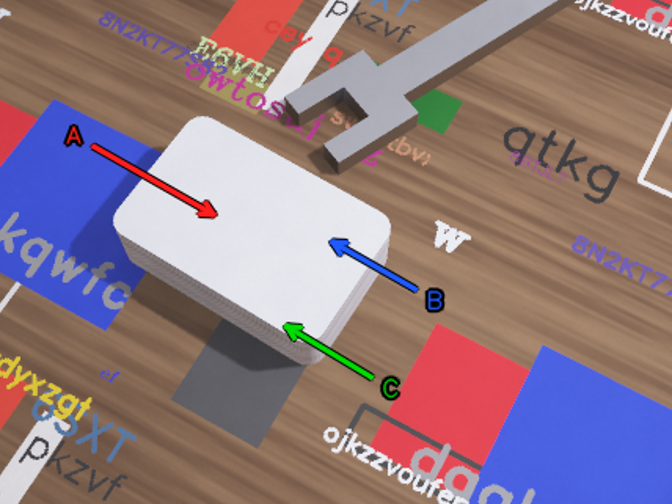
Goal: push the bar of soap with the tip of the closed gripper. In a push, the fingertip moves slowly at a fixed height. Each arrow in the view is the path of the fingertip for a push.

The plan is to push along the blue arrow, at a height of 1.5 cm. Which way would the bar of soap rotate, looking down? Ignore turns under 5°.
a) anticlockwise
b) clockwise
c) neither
a
